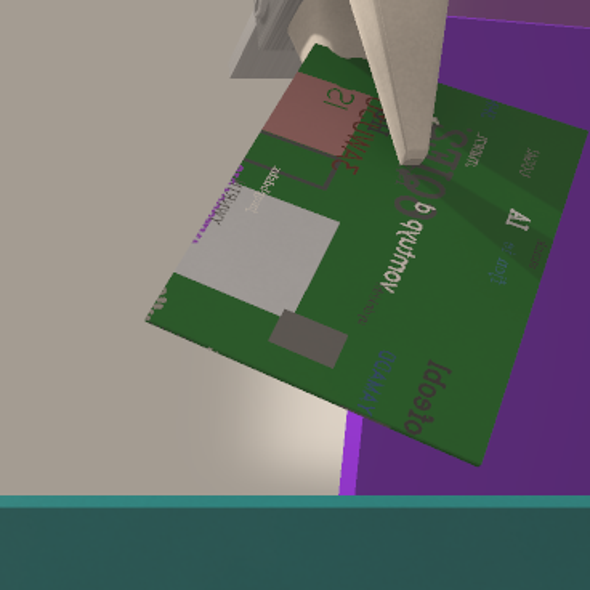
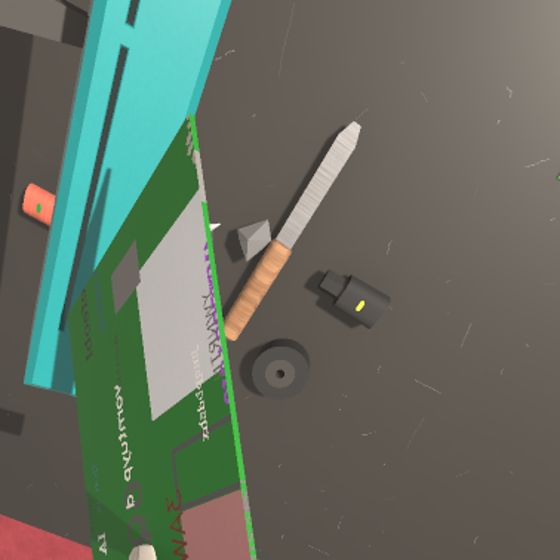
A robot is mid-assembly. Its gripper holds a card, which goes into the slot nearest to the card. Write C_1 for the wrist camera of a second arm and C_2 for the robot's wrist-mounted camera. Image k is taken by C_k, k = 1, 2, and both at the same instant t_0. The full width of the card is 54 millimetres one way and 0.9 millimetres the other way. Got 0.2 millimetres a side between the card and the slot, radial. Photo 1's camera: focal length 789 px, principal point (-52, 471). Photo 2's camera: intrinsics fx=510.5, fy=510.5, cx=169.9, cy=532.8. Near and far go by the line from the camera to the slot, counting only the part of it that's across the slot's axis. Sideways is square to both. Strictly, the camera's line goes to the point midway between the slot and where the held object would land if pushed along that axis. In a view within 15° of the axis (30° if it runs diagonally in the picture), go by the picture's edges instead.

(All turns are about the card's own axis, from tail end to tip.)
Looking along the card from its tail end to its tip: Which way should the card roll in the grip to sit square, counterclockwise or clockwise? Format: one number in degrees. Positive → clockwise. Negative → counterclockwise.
-9
